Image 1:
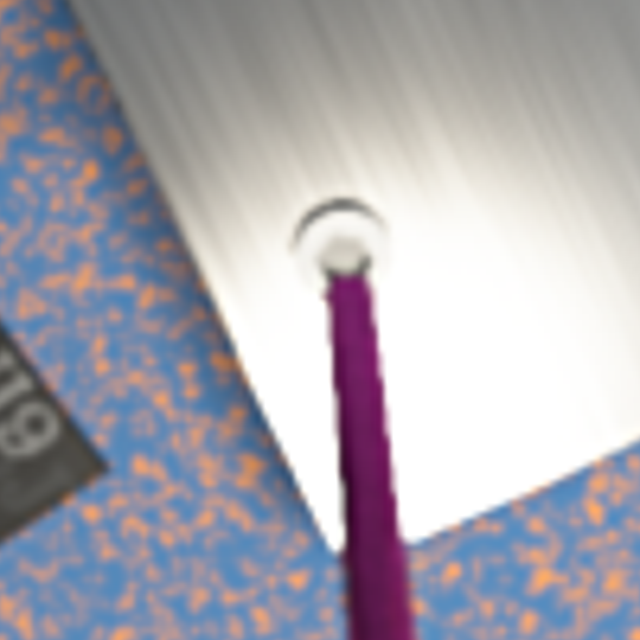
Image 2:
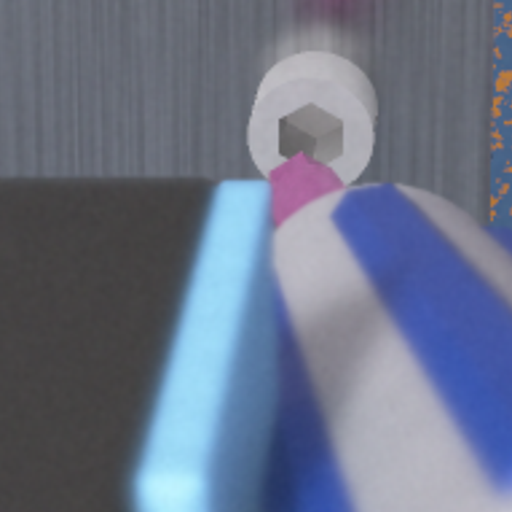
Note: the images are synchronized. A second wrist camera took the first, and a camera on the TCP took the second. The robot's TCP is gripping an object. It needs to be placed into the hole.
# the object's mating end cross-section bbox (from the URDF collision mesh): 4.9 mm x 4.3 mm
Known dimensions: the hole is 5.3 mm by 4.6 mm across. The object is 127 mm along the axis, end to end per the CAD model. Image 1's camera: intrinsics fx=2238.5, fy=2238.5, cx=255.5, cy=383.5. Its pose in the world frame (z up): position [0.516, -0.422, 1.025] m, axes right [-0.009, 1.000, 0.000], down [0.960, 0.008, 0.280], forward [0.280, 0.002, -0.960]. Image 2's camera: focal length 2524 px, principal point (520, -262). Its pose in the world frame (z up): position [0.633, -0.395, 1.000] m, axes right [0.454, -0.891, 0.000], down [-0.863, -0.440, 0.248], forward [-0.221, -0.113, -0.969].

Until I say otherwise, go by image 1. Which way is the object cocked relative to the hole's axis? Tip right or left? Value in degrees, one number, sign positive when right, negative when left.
-1
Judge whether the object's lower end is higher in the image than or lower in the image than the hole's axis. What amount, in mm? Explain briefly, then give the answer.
Tip at (350, 293), hole at (344, 260)
Gap along the axis ≈ 9.8 mm
Pushed straight in, it lands at (345, 266)
Its miss has a component of 5.8 px toward the bottom of the picture
Scale that way ≈ 11.02 px/mm
Offset = 5.8 / 11.02 = 0.5 mm
=> lower, 0.5 mm
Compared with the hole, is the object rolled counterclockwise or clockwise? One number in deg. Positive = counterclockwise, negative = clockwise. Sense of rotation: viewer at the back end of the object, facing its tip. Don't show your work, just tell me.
+1
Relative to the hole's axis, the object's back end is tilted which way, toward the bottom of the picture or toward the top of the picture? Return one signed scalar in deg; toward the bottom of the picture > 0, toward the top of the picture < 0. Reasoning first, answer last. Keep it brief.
Tip at (350, 293)
30 mm back along its center line: (371, 523)
If it were straight, that would be at (366, 394)
The difference has a component of 137.2 px toward the bottom of the picture
At about 13.11 px/mm, that's 137.2 / 13.11 = 10.5 mm
Its back end leans asin(10.5 / 30) = 20° that way, so its tip points toward the top of the picture
=> +20
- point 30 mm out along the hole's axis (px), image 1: (359, 351)
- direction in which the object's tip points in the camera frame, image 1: [-0.02, -0.60, 0.80]
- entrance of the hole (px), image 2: (310, 137)
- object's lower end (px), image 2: (301, 188)
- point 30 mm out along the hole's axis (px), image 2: (270, 337)
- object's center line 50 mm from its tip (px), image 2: (357, 289)
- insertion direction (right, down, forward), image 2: [0.00, -0.25, 0.97]
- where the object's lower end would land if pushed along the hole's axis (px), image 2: (312, 130)
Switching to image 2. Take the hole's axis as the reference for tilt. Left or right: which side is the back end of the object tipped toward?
Right
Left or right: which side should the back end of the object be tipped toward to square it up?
Left
